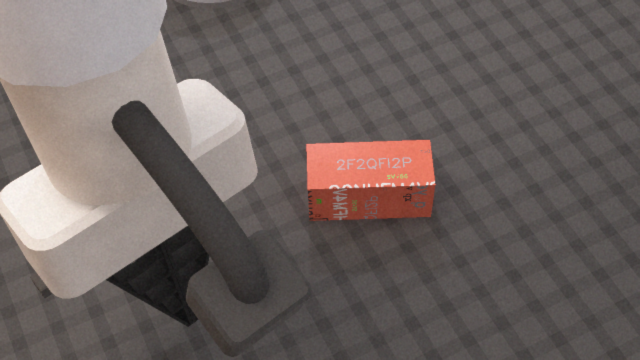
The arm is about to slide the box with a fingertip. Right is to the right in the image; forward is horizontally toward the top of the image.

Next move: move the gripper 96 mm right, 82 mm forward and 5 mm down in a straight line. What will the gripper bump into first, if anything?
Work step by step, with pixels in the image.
Path of the gripper's tip: [184, 312] to [374, 179]
Height above the table: 15 mm to 10 mm
After 76 mm, a finger hits the box at [307, 189].
Answer: The box
